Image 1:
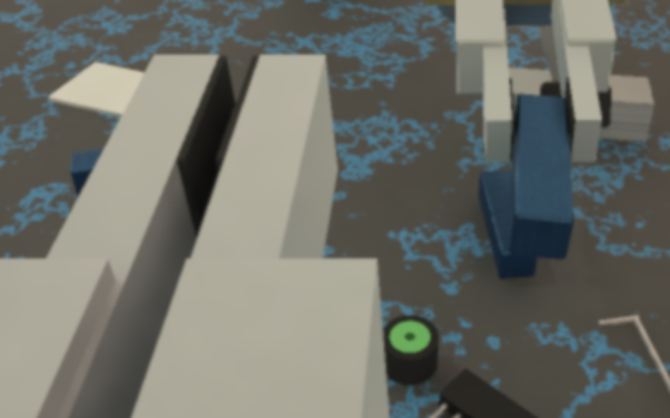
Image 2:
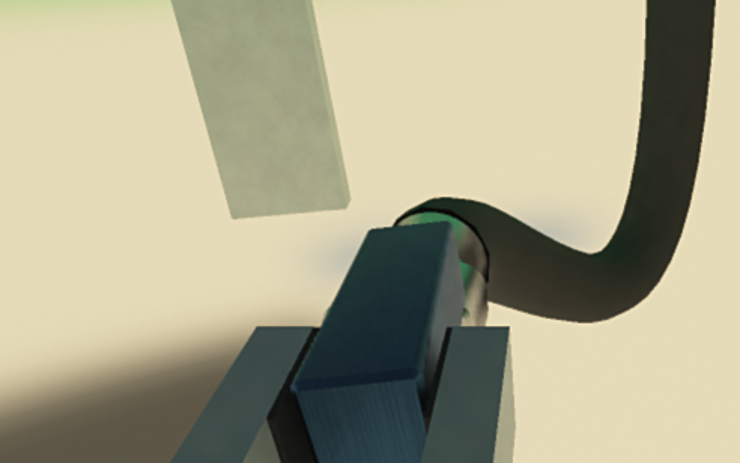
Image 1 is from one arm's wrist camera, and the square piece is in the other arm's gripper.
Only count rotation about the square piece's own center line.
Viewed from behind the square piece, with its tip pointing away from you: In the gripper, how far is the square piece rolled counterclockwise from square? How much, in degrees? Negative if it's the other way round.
+5
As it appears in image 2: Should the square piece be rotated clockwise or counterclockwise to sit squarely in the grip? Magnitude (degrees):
5° clockwise
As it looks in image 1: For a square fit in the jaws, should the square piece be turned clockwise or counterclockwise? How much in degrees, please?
5° counterclockwise
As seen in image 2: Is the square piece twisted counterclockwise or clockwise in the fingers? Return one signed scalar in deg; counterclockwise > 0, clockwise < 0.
+5
